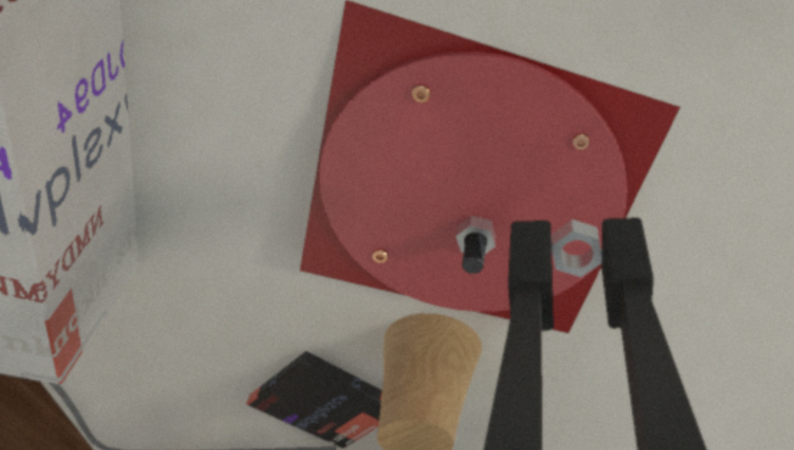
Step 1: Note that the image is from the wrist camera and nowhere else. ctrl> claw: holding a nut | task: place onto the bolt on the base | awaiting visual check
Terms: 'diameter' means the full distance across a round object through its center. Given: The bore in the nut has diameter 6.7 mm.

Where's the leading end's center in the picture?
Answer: (576, 241)
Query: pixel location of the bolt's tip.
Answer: (472, 266)
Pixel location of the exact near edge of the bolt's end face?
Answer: (472, 257)
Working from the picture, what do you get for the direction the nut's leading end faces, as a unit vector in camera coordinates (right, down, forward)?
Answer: [-0.02, -0.49, 0.87]
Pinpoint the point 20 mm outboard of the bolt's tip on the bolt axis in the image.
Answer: (466, 319)
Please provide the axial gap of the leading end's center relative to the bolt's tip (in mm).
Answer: 27.4 mm
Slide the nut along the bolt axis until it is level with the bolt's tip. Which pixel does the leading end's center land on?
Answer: (570, 172)
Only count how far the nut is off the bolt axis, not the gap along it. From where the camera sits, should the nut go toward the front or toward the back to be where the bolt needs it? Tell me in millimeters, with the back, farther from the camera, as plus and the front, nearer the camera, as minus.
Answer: +30.0 mm
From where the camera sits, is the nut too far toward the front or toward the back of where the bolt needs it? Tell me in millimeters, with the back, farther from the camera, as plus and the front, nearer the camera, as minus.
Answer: -30.0 mm
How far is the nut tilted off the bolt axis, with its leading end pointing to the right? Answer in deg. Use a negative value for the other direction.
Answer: 1
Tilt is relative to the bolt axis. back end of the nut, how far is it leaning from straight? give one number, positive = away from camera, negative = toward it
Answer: -7°
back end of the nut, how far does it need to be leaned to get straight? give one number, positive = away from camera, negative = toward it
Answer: +7°
